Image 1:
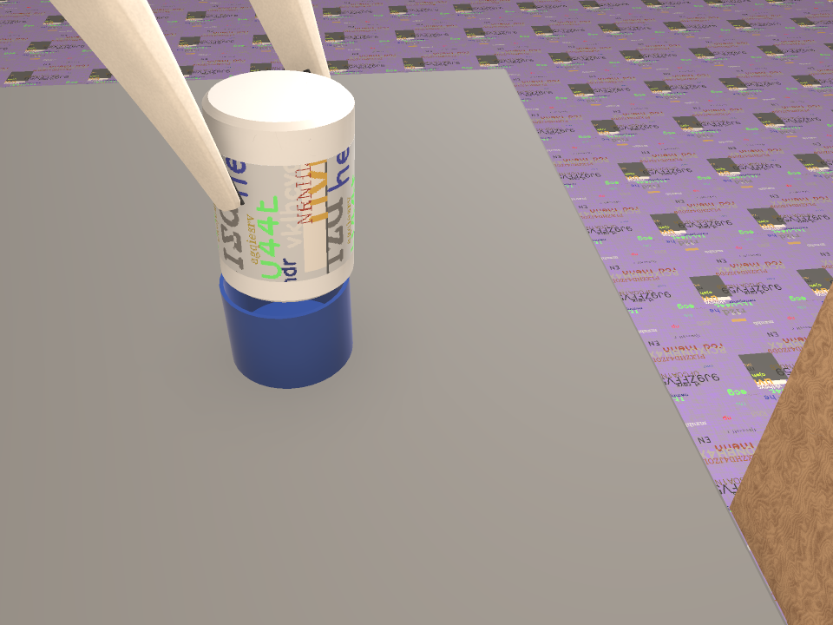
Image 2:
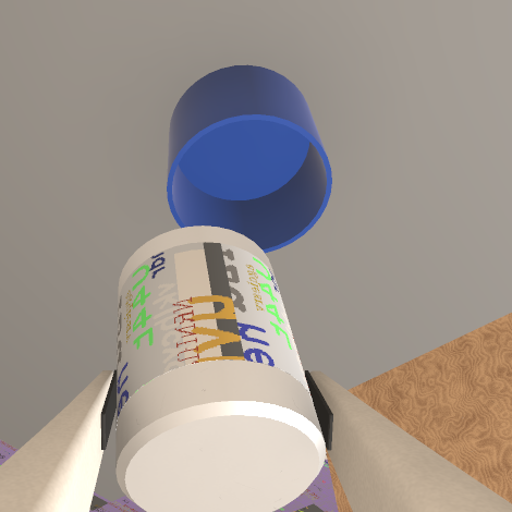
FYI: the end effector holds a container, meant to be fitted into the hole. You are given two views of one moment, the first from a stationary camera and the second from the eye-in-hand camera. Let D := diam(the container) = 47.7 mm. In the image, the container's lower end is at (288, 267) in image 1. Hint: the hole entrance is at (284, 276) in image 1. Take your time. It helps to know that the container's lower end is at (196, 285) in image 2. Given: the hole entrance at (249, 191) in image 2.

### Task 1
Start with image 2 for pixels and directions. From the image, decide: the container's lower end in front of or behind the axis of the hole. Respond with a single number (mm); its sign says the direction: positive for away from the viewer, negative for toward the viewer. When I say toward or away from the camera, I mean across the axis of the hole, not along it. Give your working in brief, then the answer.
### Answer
Image 2: leading end at (196, 285), hole at (249, 191)
Image 1: leading end at (288, 267), hole at (284, 276)
Let g be the gap along the axis, d the offset away from image 2's camera, and s the offset to the right in image 2
s ≈ -19.0 mm
In image 2 it looks 25.8 mm out along the axis: 0.54 g + 0.84 d + 0.08 s = 25.8
In image 1 it looks 3.3 mm out along the axis: 0.79 g - 0.38 d + 0.48 s = 3.3
Solving: g = 24.0 mm, d = 17.1 mm
=> 17.1
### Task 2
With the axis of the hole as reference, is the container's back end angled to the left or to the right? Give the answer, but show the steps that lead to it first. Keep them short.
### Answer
Leading end at (196, 285)
50 mm back along its center line: (215, 419)
If it were straight, that would be at (199, 420)
The difference has a component of 15.9 px to the right
At about 4.1 px/mm, that's 15.9 / 4.1 = 3.9 mm
Its back end leans asin(3.9 / 50) = 4° that way, so its leading end points to the left
=> Right
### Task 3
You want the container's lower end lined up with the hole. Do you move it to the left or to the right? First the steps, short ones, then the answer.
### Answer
Leading end at (196, 285), hole at (249, 191)
Gap along the axis ≈ 23.7 mm
Pushed straight in, it lands at (194, 238)
Its miss has a component of 57.9 px to the left
Scale that way ≈ 3.04 px/mm
Offset = 57.9 / 3.04 = 19.0 mm
=> Right
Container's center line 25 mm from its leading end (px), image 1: (285, 206)
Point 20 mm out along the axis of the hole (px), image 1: (279, 236)
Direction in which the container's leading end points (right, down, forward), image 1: [-0.05, 0.80, 0.59]
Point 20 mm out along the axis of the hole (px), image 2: (254, 227)
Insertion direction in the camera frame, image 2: [-0.01, -0.63, 0.78]
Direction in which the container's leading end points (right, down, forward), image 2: [-0.08, -0.62, 0.78]
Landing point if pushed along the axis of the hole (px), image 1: (293, 316)
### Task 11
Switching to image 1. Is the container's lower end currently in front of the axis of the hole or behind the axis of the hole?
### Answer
In front
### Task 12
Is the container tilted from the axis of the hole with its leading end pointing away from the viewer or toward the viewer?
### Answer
Toward
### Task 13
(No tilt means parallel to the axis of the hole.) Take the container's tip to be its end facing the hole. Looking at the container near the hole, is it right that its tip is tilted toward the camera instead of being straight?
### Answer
Yes
